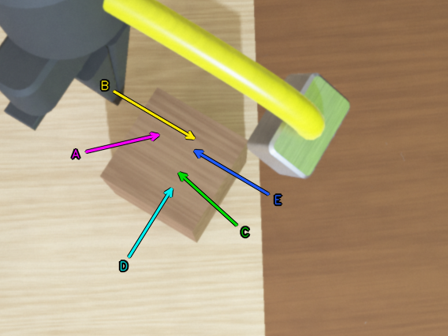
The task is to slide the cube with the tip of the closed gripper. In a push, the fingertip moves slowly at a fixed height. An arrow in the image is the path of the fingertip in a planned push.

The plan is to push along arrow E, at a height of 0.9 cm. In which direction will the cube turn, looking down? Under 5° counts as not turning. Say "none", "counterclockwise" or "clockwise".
counterclockwise
